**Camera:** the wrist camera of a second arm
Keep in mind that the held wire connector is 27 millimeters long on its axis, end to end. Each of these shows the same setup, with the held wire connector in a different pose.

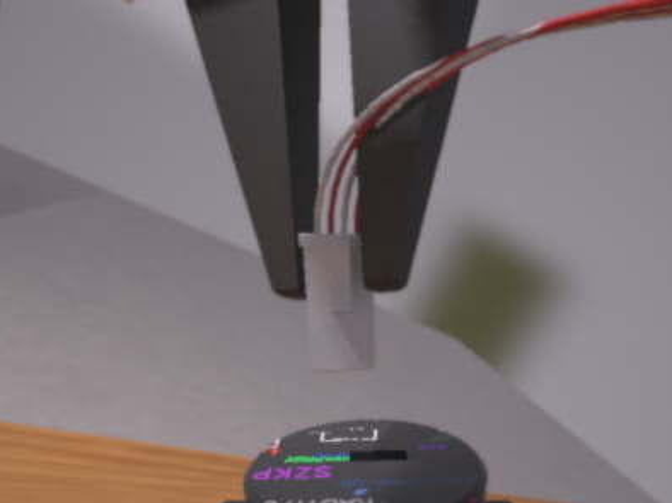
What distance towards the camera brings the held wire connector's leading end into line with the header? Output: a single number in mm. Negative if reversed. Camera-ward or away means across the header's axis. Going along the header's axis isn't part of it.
-4
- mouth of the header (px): x=378, y=455
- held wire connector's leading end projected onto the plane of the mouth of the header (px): x=347, y=464

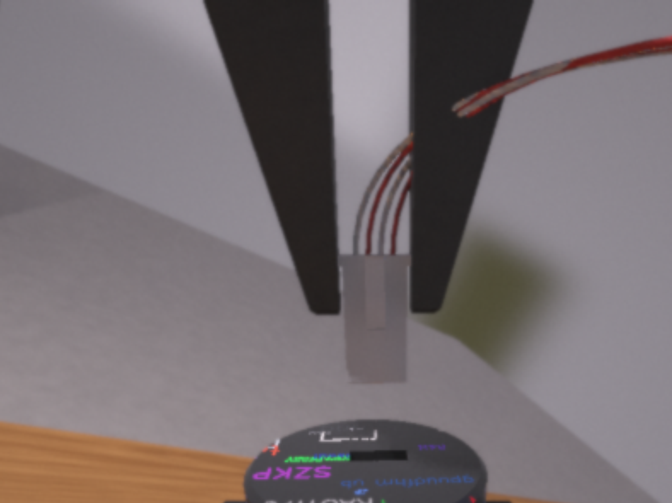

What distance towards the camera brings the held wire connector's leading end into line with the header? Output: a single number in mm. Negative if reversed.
0
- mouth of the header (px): x=378, y=455
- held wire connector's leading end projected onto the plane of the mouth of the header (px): x=378, y=455

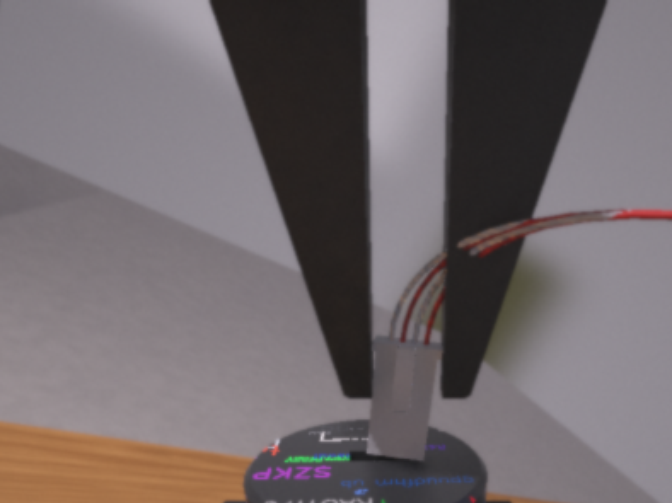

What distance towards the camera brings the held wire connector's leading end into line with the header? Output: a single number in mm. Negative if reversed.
-1
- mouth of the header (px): x=378, y=455
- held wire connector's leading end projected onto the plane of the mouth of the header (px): x=396, y=456

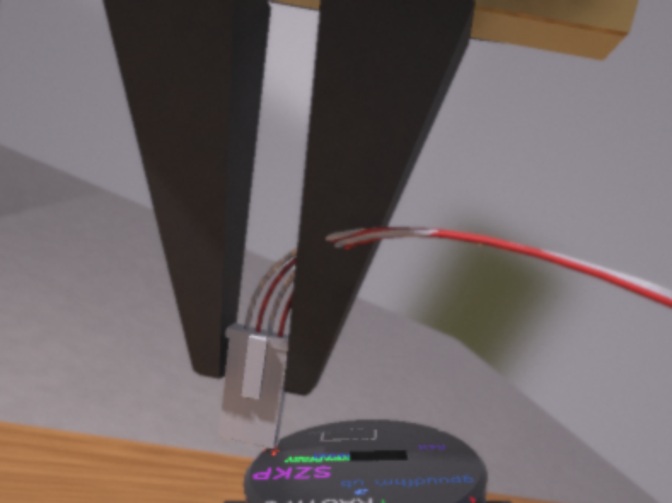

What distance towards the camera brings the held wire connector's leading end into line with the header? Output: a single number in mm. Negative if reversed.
+10
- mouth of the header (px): x=378, y=455
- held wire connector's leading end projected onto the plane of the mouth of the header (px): x=249, y=447

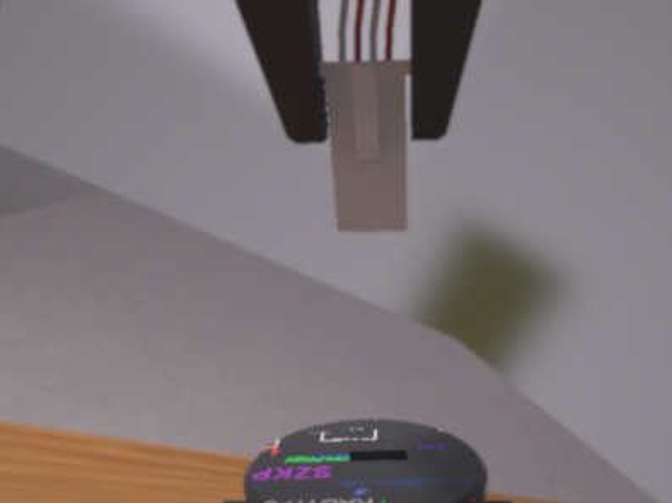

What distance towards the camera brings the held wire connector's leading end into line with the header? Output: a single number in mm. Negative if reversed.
-4
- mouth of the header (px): x=378, y=455
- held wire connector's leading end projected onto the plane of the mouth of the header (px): x=377, y=464

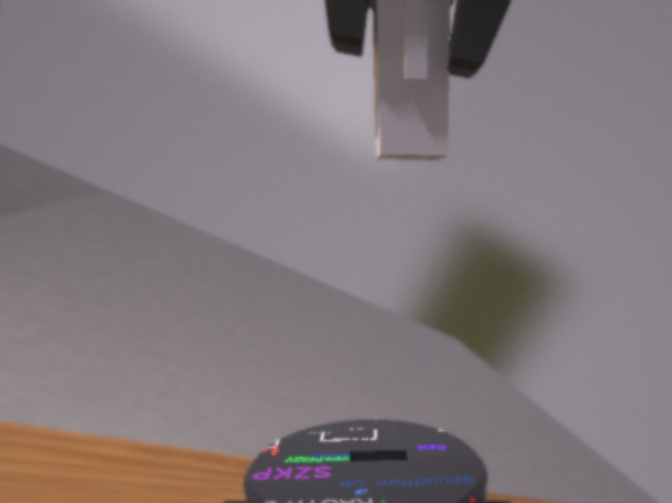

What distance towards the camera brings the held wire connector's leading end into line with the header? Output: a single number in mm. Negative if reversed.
+1
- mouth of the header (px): x=378, y=455
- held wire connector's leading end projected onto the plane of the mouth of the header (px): x=410, y=453
